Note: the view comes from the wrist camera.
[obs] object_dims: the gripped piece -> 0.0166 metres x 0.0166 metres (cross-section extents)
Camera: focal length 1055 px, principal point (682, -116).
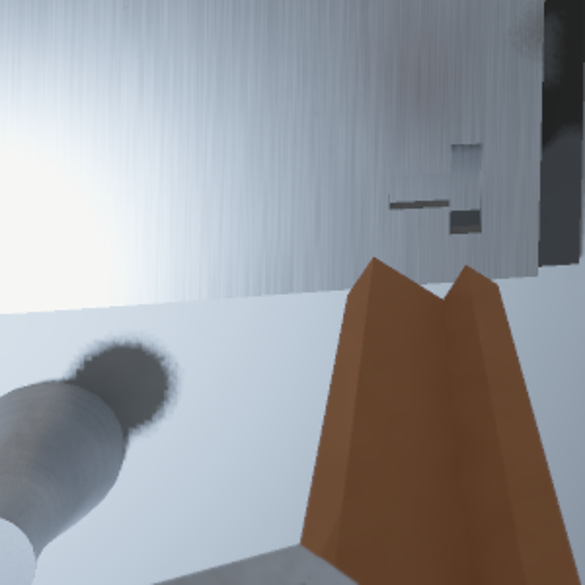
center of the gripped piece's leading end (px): (412, 307)
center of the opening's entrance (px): (436, 190)
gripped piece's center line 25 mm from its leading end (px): (412, 376)
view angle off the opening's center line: 17°
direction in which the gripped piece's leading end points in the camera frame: [-0.25, 0.08, 0.97]
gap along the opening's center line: 58.6 mm
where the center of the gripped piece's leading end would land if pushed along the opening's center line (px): (411, 182)
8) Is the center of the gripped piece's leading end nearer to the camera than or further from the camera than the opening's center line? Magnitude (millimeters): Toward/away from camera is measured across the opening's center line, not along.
2.0 mm nearer
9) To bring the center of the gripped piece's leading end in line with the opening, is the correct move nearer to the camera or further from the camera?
further
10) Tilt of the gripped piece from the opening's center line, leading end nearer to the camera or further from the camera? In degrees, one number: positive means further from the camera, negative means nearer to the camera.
5
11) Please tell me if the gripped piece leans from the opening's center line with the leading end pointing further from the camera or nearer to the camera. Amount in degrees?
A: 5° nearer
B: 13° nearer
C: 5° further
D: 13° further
C
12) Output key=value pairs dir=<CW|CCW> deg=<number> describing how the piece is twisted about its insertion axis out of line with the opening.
dir=CW deg=34
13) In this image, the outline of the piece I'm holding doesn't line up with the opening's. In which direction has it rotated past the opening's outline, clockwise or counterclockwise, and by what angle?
Clockwise, 34°.
